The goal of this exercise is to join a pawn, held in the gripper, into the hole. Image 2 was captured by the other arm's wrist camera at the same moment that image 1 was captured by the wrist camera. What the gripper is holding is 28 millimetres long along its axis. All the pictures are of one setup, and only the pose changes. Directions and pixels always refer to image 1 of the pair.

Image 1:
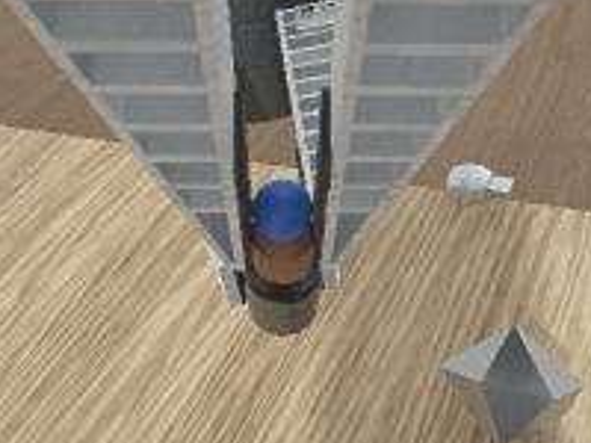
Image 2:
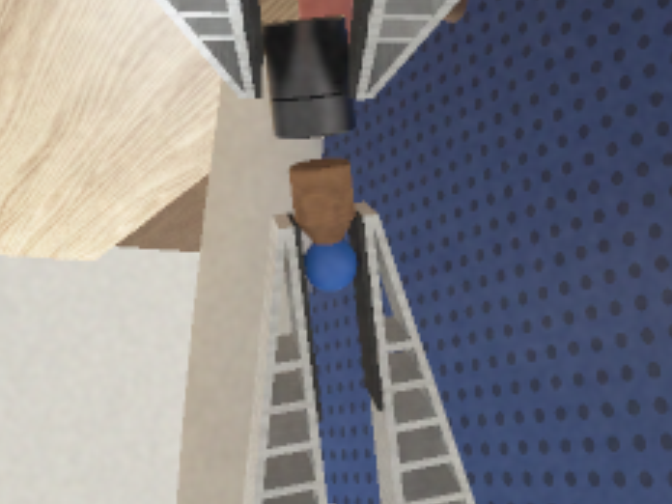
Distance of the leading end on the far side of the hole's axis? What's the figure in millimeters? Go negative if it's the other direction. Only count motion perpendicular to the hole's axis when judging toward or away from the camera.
0.0
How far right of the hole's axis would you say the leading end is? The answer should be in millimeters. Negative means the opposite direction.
0.0
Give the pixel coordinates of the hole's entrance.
(282, 267)
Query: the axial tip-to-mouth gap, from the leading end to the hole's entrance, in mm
6.9 mm

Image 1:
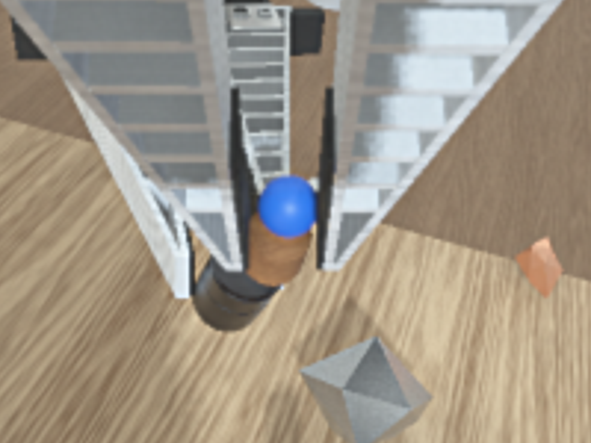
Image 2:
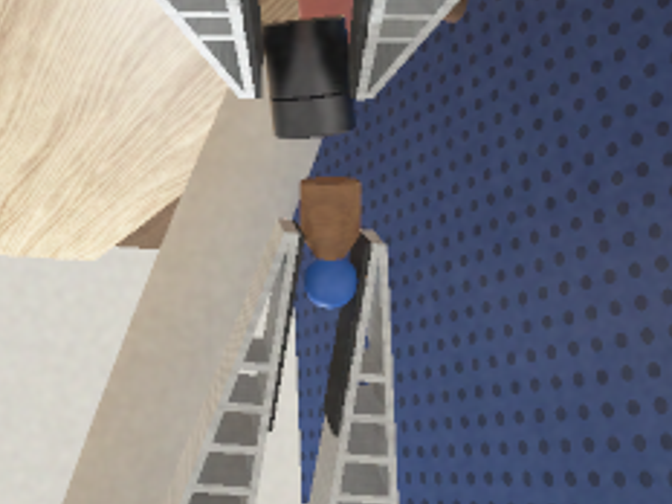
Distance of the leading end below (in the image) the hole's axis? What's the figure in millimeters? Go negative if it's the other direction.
+2.6
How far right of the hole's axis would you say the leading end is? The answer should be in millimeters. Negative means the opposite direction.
+2.4
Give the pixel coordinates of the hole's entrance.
(249, 265)
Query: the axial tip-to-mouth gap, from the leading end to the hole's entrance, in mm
11.2 mm

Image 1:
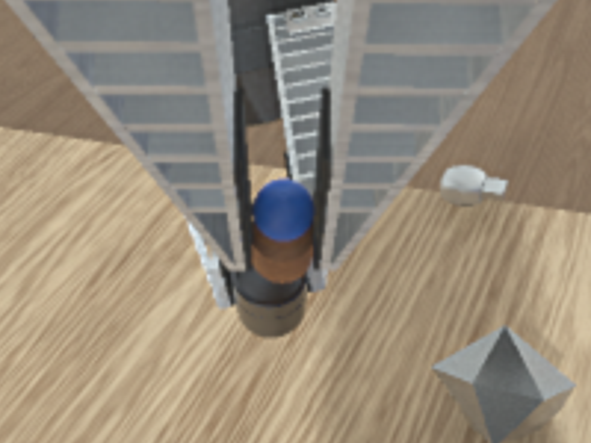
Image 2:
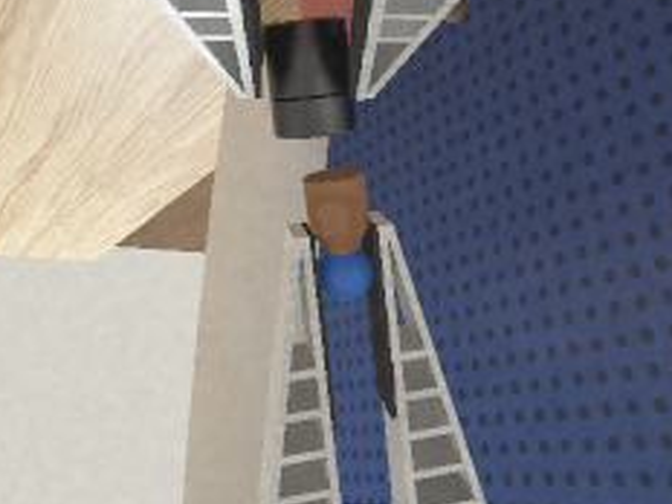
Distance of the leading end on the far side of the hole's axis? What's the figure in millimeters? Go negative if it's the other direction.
-0.3
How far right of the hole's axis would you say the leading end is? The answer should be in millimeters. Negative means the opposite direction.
+2.8
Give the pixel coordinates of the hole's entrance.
(269, 270)
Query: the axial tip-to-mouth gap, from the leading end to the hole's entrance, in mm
9.6 mm

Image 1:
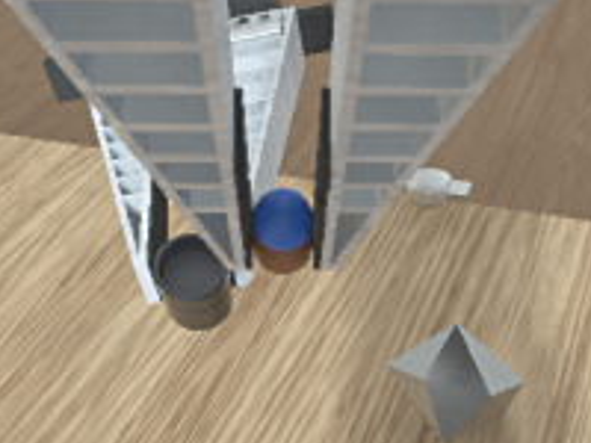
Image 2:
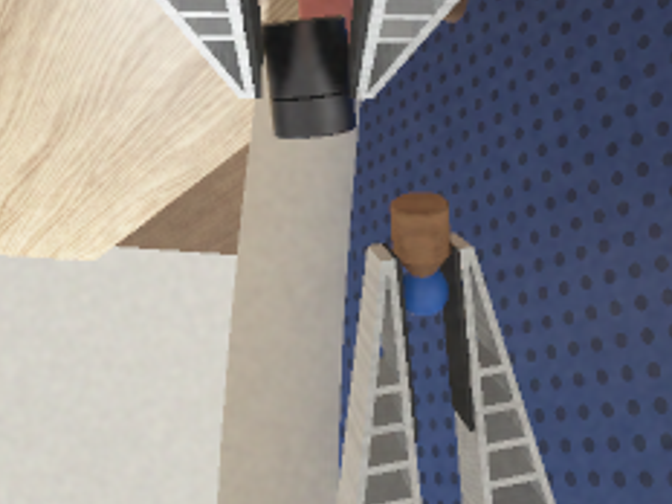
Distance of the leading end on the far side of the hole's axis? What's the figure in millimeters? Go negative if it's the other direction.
-6.5
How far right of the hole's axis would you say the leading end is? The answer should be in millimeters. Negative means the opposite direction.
+21.4
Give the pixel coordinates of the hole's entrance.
(190, 265)
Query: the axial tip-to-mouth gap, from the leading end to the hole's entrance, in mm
19.5 mm

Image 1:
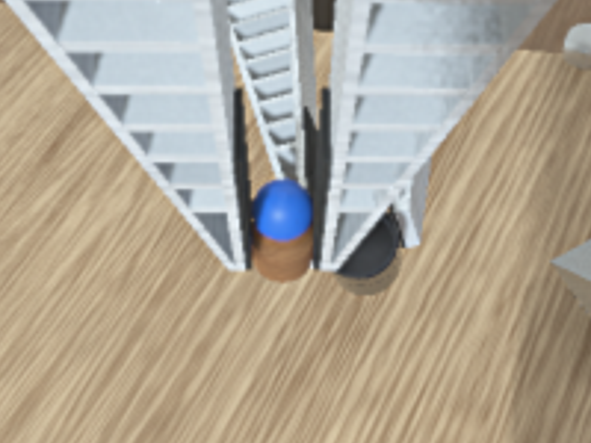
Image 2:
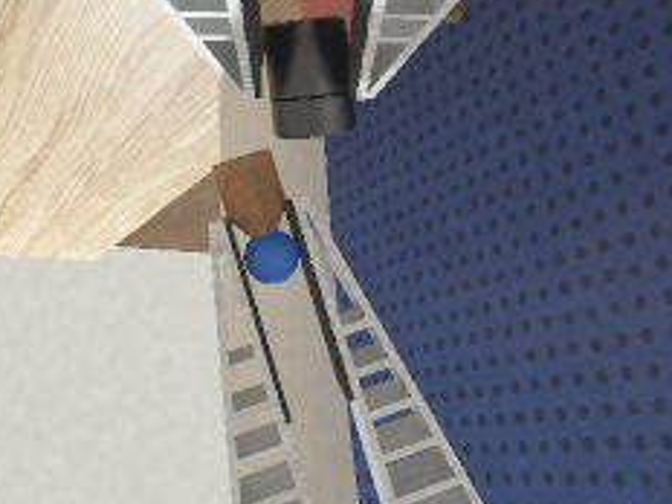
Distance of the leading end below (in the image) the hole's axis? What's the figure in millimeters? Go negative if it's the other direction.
+3.9
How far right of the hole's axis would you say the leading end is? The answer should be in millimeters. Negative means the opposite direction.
-16.1
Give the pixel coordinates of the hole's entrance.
(358, 239)
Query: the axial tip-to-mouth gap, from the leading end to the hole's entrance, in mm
3.8 mm

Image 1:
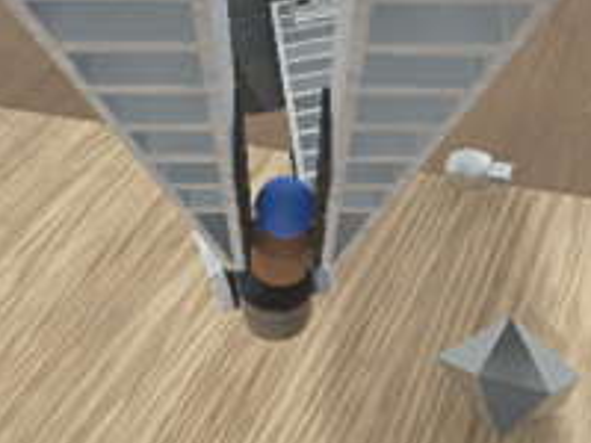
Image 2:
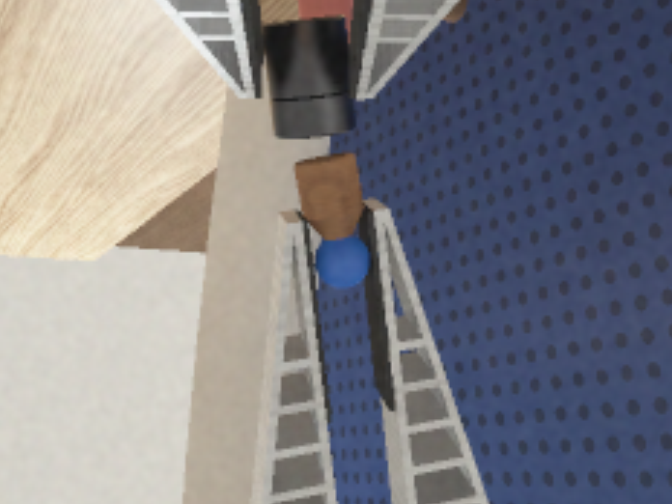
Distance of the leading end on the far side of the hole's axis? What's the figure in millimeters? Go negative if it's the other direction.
+1.9
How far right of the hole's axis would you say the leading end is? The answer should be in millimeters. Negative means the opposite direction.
+0.9
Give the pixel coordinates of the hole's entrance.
(275, 275)
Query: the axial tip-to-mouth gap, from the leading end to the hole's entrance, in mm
5.4 mm
